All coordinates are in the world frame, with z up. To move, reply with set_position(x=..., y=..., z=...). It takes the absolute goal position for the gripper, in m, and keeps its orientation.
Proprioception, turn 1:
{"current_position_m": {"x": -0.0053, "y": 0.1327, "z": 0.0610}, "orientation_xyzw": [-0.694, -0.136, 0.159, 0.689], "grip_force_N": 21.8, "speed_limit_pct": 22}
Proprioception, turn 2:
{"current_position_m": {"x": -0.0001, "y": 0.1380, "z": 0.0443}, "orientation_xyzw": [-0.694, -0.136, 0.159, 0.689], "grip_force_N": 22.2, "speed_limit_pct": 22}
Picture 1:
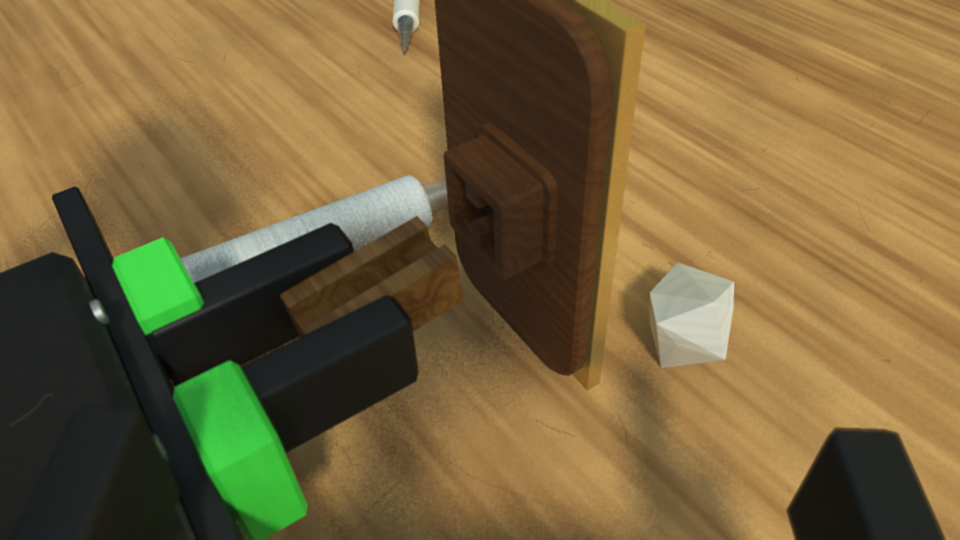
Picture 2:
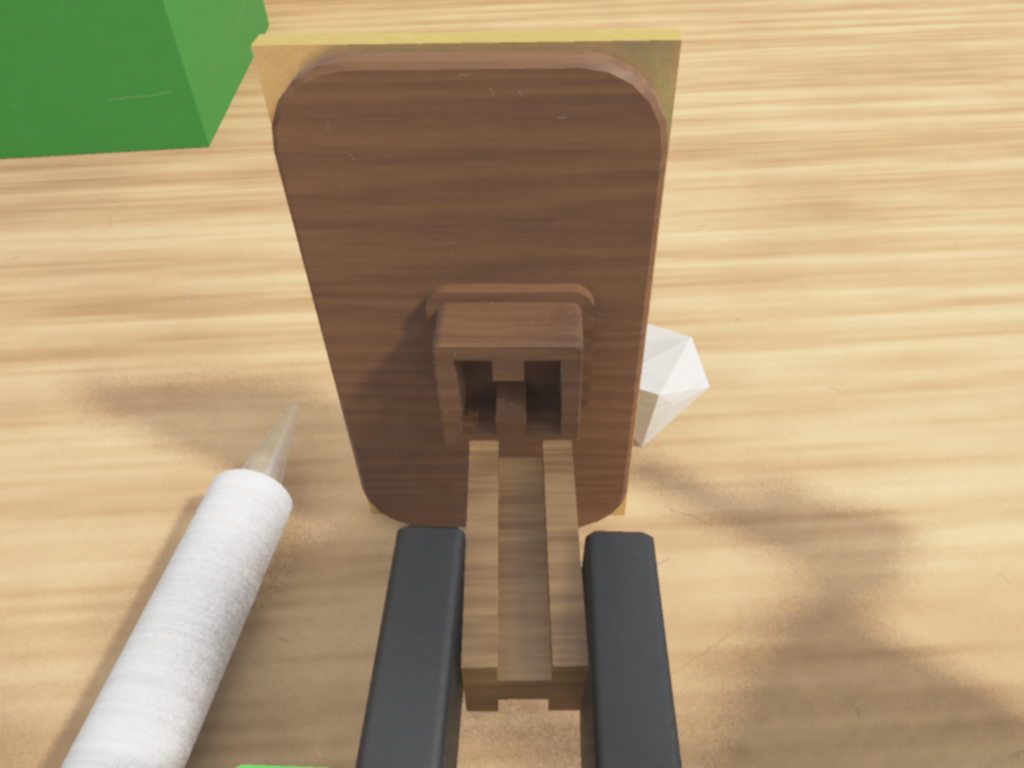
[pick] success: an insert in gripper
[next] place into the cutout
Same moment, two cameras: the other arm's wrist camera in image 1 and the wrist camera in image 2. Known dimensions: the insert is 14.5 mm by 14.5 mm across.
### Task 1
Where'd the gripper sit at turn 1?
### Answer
{"x": -0.0053, "y": 0.1327, "z": 0.0610}

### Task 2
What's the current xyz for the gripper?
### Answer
{"x": -0.0001, "y": 0.1380, "z": 0.0443}
